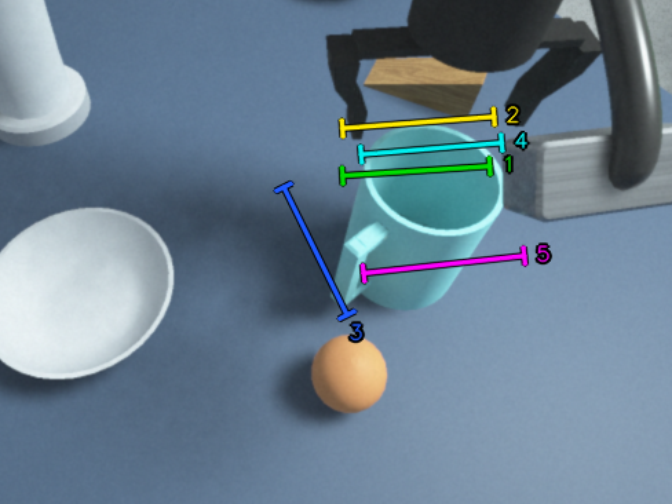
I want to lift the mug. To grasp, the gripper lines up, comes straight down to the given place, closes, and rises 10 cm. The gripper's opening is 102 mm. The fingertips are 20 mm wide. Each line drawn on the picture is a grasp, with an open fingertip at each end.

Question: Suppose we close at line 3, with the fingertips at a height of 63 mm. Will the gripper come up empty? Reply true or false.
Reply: true
